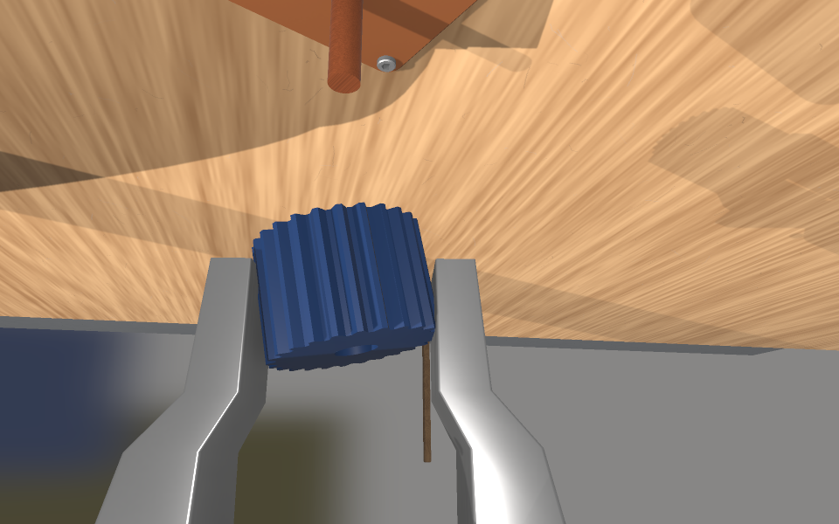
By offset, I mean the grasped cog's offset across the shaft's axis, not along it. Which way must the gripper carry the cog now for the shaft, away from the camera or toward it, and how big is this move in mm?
Away from the camera, 5.0 mm.
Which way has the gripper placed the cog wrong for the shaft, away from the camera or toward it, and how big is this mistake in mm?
Toward the camera, 5.0 mm.
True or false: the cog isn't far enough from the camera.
True
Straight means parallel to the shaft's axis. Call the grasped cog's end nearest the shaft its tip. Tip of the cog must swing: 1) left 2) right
2
